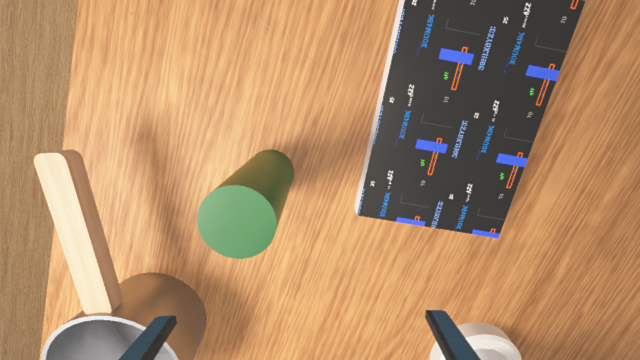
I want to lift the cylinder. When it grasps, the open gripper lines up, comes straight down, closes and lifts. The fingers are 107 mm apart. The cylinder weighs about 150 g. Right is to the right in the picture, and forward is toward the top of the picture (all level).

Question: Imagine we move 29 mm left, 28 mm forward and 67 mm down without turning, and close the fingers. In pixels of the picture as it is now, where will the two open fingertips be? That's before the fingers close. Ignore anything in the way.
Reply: [174, 203] and [345, 199]

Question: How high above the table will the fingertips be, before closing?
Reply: 86 mm

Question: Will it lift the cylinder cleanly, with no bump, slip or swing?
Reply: Yes.

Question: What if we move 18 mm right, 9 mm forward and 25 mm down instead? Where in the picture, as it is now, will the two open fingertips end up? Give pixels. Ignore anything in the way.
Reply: [233, 268] and [446, 263]
